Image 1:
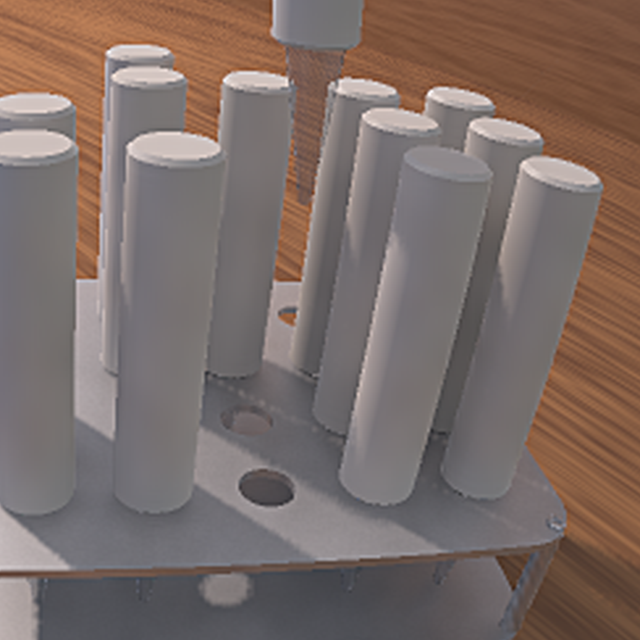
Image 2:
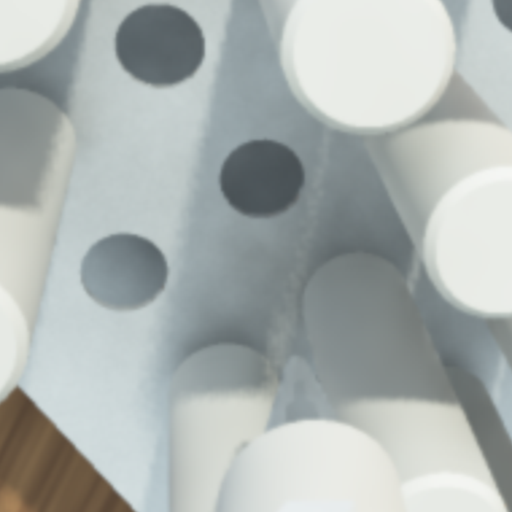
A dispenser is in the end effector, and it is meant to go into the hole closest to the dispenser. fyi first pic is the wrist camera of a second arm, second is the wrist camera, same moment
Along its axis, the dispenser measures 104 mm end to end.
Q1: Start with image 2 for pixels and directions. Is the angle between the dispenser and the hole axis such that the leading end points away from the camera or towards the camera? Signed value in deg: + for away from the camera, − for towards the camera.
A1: 2.5
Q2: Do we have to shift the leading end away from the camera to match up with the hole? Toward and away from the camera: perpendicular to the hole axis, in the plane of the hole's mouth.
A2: No
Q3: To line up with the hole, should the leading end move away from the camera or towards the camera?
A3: Towards
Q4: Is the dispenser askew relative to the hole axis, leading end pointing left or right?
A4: Right
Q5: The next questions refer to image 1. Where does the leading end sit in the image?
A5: (303, 202)
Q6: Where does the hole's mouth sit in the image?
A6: (246, 419)
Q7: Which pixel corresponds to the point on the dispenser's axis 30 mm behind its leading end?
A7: (314, 54)
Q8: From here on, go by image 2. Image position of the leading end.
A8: (296, 365)
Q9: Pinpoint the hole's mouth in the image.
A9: (262, 179)
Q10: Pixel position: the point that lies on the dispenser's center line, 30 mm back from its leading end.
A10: (308, 487)
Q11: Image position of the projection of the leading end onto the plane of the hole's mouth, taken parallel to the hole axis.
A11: (266, 216)
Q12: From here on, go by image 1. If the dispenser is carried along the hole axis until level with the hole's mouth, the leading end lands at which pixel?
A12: (270, 426)
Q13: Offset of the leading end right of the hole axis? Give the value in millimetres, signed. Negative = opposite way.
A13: 6
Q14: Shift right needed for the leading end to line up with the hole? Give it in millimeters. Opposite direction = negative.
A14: -6
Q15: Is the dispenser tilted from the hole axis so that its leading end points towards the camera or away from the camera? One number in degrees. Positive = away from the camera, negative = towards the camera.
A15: 1.7
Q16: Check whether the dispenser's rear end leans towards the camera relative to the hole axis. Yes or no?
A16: Yes
